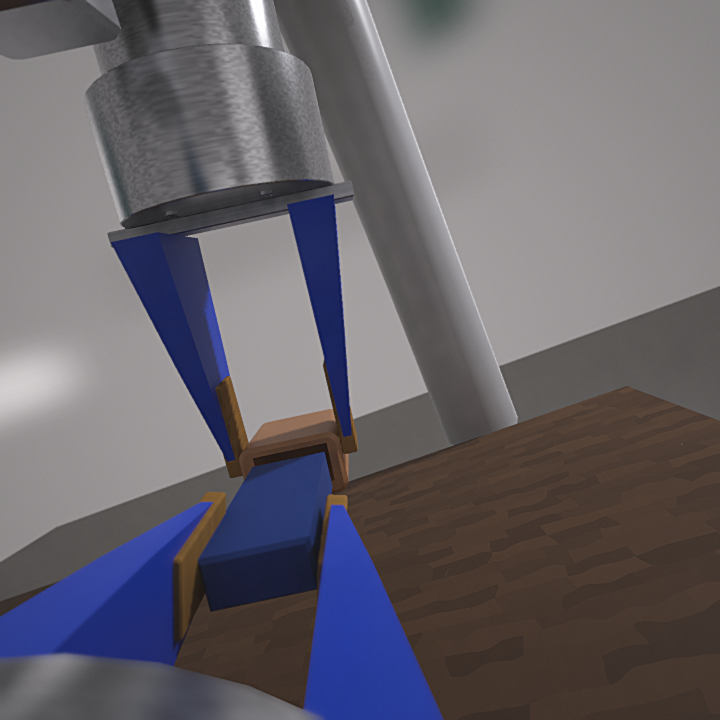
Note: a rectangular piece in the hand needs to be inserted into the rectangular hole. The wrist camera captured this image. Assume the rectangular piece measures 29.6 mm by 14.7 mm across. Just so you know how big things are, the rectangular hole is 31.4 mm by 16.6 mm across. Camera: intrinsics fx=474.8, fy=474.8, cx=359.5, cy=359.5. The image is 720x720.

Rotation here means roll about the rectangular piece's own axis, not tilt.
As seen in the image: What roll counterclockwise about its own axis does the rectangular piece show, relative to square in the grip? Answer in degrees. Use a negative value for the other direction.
13.8

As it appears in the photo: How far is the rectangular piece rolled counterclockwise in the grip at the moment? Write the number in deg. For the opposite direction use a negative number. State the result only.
13.8
